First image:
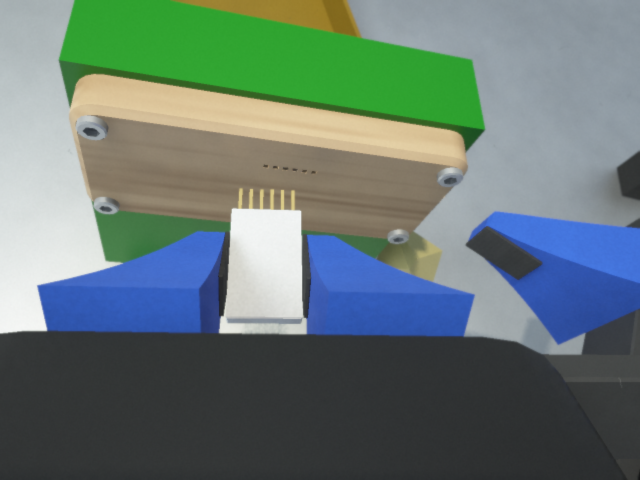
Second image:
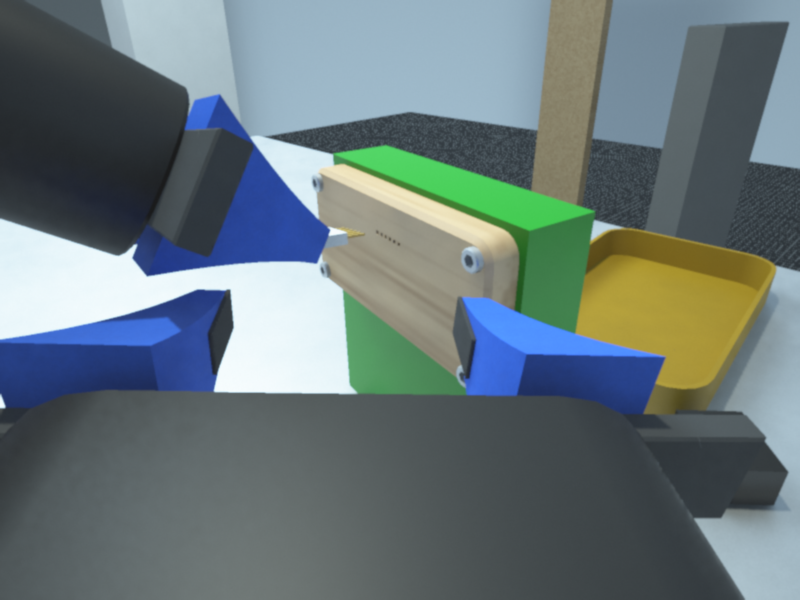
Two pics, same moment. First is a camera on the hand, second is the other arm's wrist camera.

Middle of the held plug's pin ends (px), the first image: (267, 190)
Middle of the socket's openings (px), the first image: (290, 169)
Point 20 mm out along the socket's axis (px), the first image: (289, 238)
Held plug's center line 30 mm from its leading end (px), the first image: (264, 303)
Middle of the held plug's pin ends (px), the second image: (354, 231)
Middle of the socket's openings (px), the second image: (387, 238)
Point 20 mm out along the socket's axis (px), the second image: (331, 252)
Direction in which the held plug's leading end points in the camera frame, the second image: [0.83, -0.21, 0.51]
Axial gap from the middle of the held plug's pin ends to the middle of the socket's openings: 9 mm
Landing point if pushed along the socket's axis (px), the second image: (377, 225)
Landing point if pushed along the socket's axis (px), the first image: (267, 161)
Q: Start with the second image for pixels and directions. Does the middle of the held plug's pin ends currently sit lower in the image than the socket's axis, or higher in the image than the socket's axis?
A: Higher
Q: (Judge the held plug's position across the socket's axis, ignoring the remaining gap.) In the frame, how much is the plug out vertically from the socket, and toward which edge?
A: 5 mm, toward the top edge
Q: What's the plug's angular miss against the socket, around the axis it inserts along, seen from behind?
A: 9 degrees counterclockwise
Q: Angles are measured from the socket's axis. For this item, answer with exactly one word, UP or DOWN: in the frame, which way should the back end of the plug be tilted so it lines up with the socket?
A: DOWN
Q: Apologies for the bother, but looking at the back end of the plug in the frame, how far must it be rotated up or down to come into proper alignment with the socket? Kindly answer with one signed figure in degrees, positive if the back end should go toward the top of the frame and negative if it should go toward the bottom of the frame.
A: -3°
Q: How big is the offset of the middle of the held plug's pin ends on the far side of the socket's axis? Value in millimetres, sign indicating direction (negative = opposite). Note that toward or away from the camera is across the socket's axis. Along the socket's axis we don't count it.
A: 5
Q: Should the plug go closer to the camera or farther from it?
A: Closer
